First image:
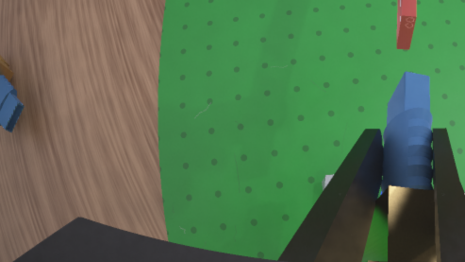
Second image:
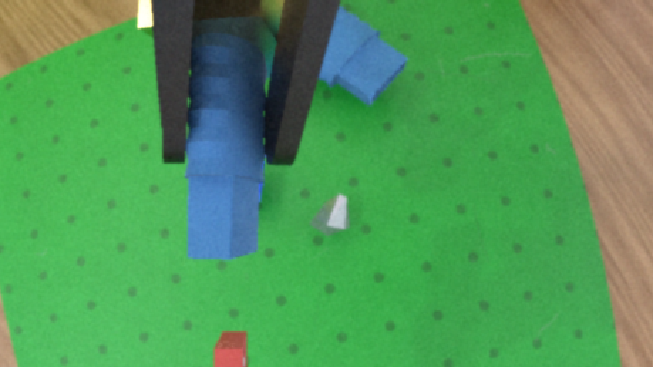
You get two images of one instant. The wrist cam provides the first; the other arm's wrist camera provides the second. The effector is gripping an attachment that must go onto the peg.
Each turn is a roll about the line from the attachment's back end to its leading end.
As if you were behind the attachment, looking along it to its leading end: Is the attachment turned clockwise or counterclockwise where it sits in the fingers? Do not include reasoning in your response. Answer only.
clockwise

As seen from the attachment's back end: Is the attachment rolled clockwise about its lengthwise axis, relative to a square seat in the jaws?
yes

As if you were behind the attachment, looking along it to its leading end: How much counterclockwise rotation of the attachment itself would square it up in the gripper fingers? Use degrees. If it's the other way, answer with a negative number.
20.6

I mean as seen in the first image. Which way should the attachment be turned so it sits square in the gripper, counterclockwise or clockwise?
counterclockwise
